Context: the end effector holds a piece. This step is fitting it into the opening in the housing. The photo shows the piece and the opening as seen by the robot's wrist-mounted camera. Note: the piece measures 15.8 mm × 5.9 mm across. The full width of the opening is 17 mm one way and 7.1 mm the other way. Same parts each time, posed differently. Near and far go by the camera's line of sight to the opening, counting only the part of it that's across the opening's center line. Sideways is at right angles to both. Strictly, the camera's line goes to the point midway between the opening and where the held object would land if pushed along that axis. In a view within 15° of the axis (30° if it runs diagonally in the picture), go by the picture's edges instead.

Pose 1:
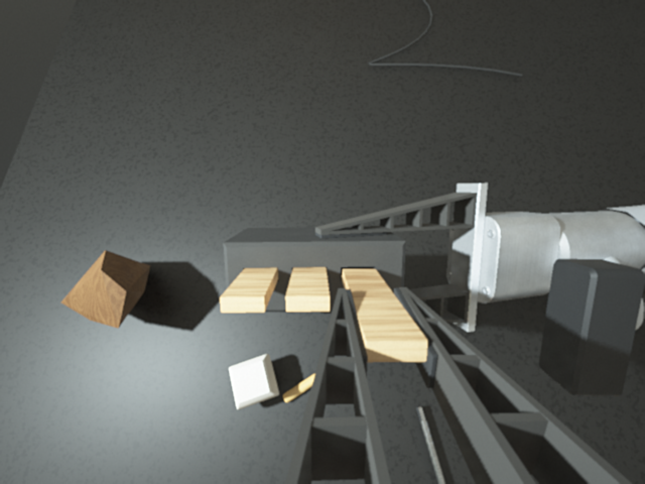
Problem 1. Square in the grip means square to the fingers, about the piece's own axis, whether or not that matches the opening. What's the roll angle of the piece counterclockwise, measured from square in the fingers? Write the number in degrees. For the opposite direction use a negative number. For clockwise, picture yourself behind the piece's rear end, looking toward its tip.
0
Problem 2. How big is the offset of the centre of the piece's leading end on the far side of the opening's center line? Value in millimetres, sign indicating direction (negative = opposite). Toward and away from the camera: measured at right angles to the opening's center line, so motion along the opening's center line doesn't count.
0.0
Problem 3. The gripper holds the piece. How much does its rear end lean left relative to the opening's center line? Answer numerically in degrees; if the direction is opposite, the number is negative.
0
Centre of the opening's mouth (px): (358, 273)
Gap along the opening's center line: 2.1 mm

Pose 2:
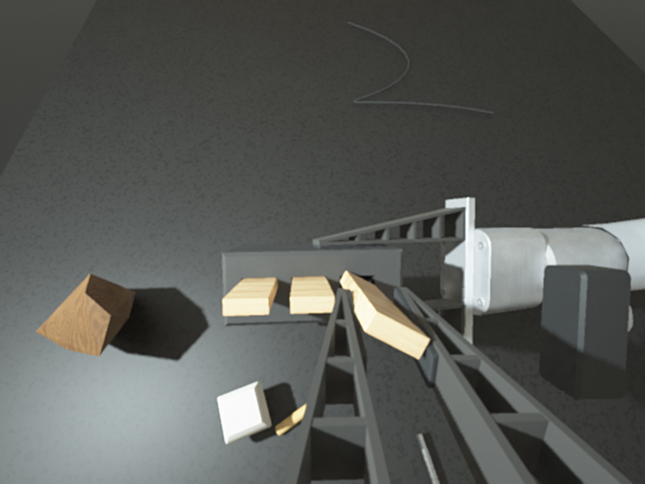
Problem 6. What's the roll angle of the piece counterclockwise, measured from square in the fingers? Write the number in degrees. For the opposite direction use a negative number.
-28
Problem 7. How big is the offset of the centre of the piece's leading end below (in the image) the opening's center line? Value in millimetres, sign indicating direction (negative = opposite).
0.1
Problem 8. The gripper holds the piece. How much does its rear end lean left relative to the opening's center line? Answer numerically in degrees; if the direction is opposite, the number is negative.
2
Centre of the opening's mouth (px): (357, 282)
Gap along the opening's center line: 2.0 mm

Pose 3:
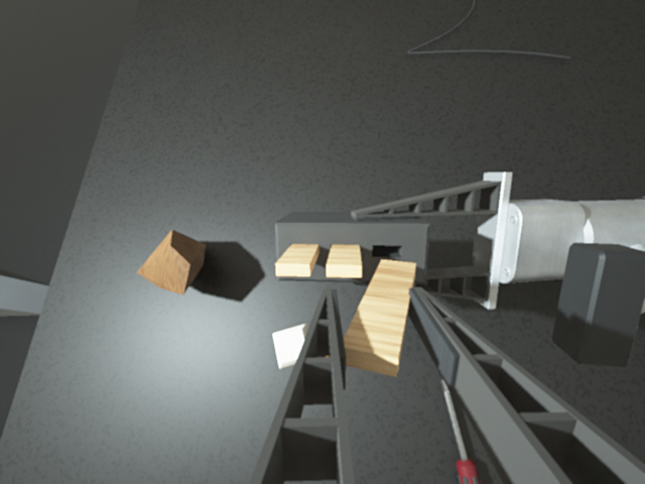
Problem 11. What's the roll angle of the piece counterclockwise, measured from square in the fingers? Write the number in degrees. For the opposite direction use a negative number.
1
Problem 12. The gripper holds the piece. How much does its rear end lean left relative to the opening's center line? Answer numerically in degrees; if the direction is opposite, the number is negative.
15
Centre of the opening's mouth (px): (387, 251)
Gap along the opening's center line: 30.7 mm

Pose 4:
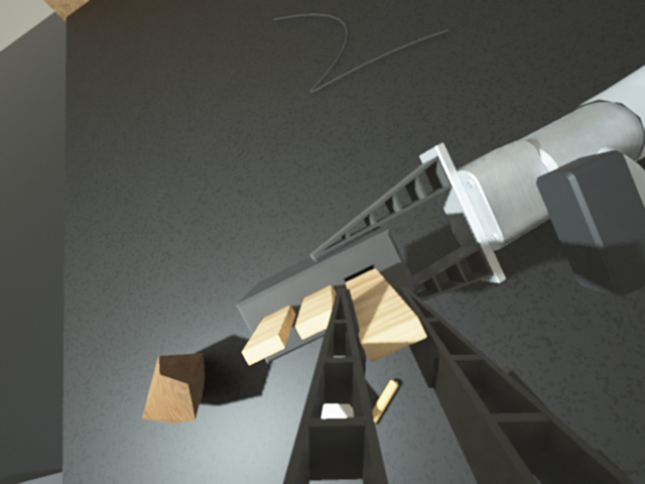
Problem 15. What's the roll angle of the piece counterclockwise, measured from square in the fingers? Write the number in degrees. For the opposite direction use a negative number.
26
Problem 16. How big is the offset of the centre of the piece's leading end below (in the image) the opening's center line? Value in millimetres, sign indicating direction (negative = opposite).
0.2
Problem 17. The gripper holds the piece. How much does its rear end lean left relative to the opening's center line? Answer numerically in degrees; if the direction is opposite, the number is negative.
0
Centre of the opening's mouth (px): (361, 277)
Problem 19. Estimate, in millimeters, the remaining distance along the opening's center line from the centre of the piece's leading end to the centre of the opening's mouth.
Unclear when looking along the axis: probably 4 to 21 mm. A look from the side would settle it.

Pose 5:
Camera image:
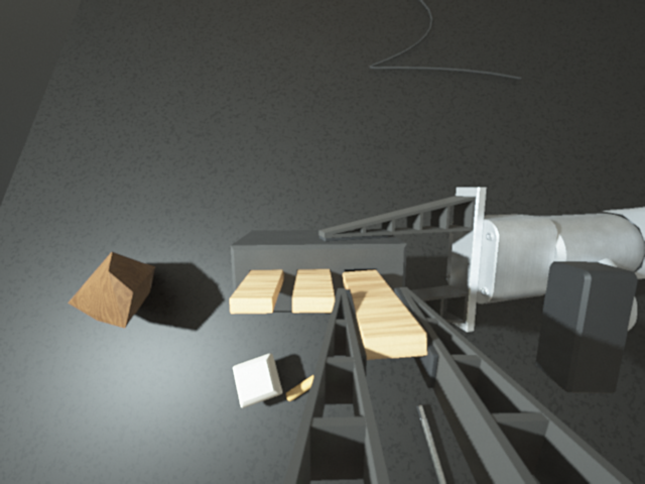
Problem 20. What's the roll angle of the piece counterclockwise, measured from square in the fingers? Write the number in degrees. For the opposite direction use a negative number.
4
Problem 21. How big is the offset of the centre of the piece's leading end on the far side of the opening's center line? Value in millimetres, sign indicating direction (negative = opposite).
-1.7
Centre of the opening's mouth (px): (360, 275)
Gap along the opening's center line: 6.9 mm

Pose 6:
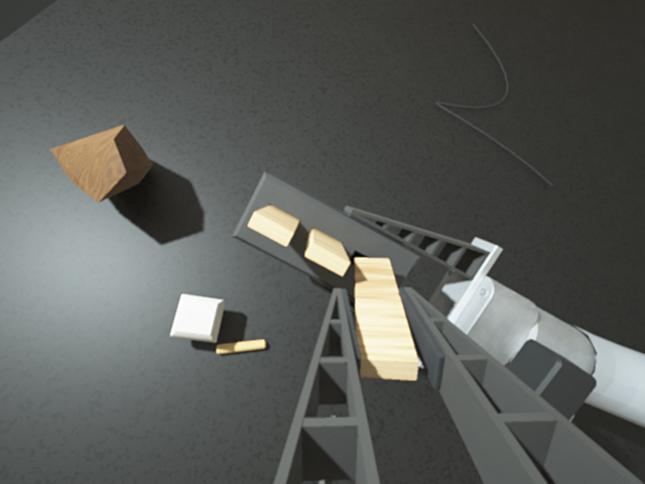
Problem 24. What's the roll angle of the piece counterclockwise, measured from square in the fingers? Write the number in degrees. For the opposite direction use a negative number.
1
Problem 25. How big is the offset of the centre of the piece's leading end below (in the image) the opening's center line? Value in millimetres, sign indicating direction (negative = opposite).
-1.7
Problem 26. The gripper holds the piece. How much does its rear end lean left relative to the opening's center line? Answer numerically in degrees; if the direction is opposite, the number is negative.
7
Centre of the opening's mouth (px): (366, 263)
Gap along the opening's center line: 7.5 mm

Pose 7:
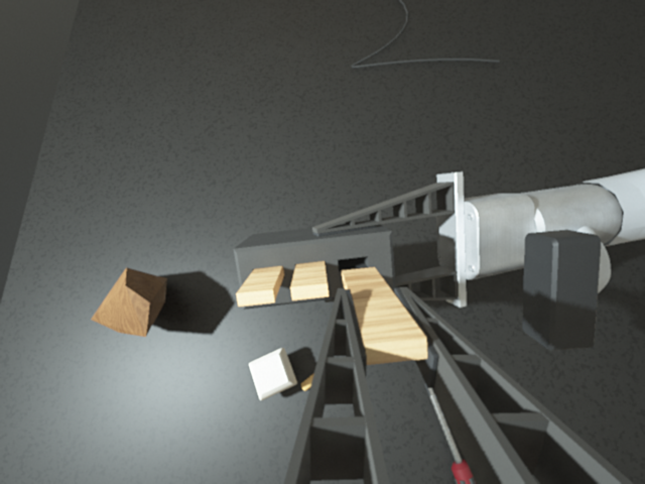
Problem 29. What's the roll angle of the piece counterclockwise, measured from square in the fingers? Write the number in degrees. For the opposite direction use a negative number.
6
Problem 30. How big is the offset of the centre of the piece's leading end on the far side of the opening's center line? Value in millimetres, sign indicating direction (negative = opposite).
-0.6
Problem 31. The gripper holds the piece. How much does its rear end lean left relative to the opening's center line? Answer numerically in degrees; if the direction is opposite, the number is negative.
0
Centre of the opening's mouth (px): (353, 264)
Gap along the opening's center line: 23.4 mm

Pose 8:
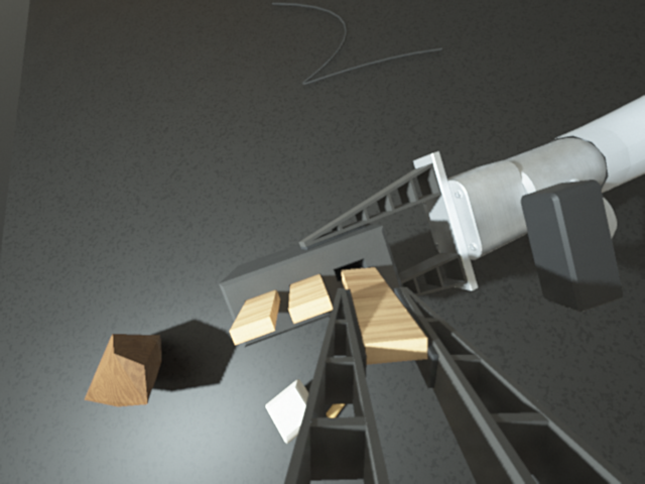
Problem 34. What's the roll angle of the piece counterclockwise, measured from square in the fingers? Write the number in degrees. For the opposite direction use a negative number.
5
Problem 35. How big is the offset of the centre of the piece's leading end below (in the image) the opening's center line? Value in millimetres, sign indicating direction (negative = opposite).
0.6
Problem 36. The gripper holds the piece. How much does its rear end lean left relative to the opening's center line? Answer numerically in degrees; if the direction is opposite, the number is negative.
4
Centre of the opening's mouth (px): (350, 270)
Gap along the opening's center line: 9.7 mm
